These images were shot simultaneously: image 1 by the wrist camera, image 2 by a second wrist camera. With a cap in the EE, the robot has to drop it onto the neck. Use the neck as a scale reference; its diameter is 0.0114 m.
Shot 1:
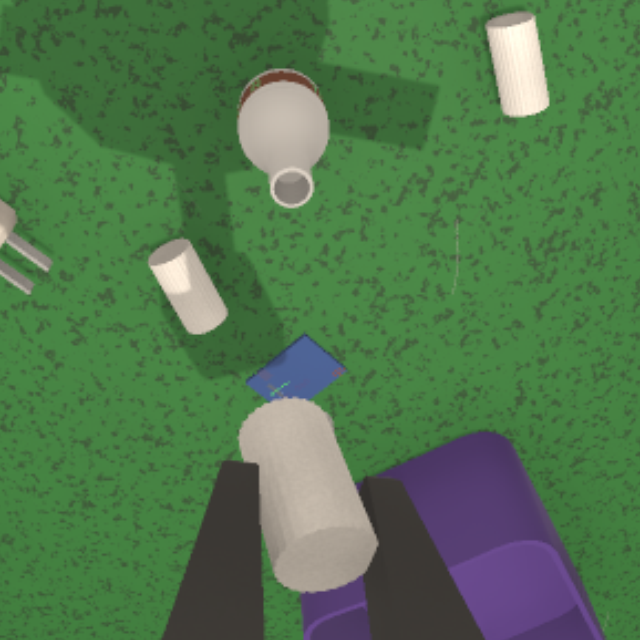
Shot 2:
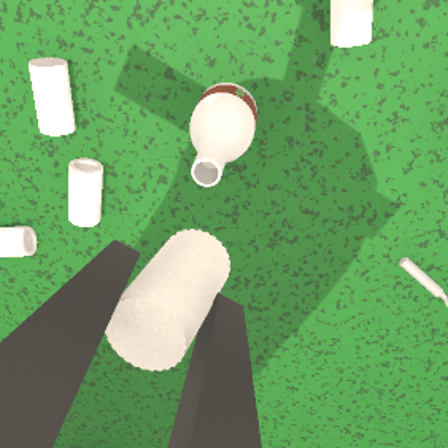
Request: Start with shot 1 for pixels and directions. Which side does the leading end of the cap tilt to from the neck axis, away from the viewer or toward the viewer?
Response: Toward
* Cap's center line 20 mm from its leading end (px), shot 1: (310, 510)
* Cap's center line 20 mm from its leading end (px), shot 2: (166, 305)
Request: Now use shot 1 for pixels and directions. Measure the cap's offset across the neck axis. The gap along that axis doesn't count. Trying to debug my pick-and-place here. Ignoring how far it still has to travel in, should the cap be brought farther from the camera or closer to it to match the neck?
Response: Closer
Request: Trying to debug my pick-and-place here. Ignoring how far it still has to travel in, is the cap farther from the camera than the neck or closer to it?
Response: Farther
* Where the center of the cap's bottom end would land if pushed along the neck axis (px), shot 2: (232, 140)
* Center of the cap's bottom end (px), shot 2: (196, 261)
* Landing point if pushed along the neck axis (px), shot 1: (271, 241)
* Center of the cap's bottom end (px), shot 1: (283, 432)
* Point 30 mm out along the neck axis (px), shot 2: (192, 211)
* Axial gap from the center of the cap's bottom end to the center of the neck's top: 78.0 mm
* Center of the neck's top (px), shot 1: (291, 188)
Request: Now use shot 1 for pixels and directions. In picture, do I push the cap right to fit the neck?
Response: Yes
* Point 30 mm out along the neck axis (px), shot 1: (299, 240)
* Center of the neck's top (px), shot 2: (206, 172)
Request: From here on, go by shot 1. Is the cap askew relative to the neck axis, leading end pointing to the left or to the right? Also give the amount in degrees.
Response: Left, 10°
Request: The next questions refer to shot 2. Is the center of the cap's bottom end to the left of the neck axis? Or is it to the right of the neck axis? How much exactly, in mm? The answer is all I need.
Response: Right, 5.4 mm
